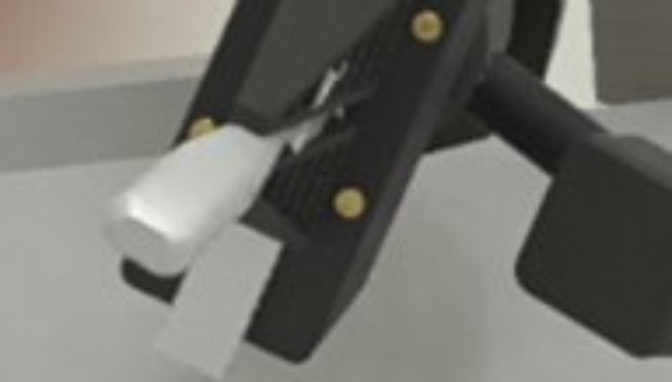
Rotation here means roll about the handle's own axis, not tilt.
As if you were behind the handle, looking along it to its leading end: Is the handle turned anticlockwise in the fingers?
yes
